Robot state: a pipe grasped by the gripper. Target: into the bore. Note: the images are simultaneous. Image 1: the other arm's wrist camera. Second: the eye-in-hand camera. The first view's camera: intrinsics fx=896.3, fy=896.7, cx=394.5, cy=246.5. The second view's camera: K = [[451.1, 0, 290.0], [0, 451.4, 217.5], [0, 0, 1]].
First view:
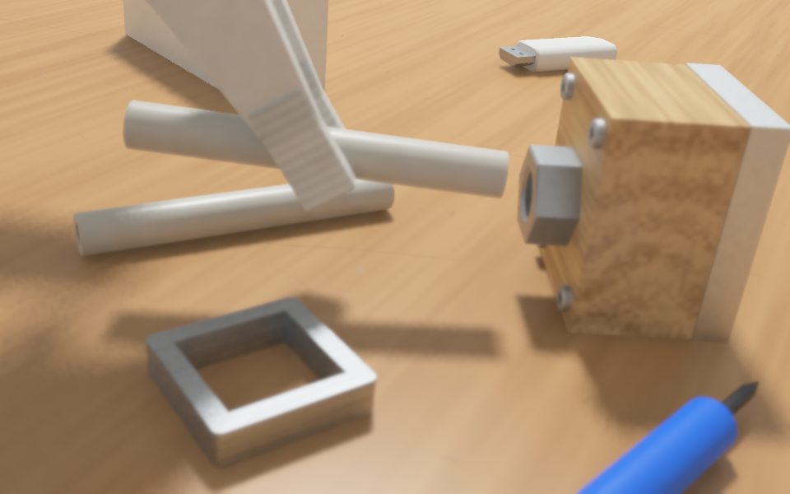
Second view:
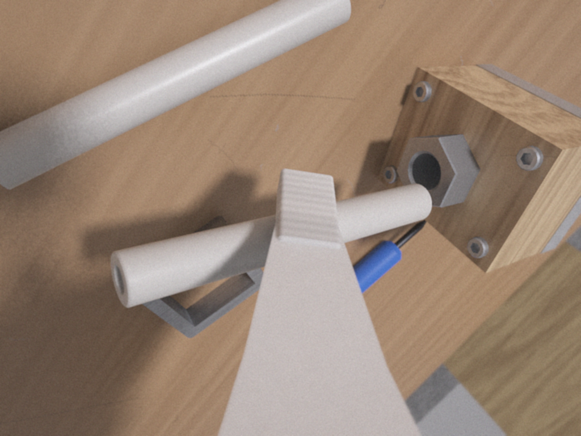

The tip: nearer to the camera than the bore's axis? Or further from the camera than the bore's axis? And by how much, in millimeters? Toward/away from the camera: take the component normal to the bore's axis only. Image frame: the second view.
Nearer, 1.4 mm

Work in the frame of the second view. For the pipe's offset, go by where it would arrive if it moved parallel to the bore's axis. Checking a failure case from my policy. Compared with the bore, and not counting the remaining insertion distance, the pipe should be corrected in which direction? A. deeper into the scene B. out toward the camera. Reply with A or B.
A

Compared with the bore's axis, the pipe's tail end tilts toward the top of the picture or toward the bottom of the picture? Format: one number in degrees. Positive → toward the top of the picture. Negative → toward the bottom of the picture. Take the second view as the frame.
-1

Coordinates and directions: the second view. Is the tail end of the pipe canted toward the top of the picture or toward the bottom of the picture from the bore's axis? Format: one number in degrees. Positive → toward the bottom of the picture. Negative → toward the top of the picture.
+1

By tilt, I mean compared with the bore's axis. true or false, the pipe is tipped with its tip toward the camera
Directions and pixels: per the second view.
false

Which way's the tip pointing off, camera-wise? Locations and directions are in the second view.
Away from the camera.

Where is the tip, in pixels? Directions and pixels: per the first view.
(503, 175)

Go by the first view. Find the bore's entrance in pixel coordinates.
(526, 194)

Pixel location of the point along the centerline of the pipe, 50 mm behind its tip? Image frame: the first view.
(273, 144)

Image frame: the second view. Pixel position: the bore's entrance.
(424, 172)

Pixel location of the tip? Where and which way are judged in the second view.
(416, 201)

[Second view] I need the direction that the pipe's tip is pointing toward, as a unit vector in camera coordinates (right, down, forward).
[0.81, -0.19, 0.56]

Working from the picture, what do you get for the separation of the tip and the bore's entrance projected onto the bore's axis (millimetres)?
6.8 mm

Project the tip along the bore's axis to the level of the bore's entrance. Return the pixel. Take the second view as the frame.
(433, 198)

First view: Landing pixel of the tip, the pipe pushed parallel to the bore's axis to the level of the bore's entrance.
(534, 177)
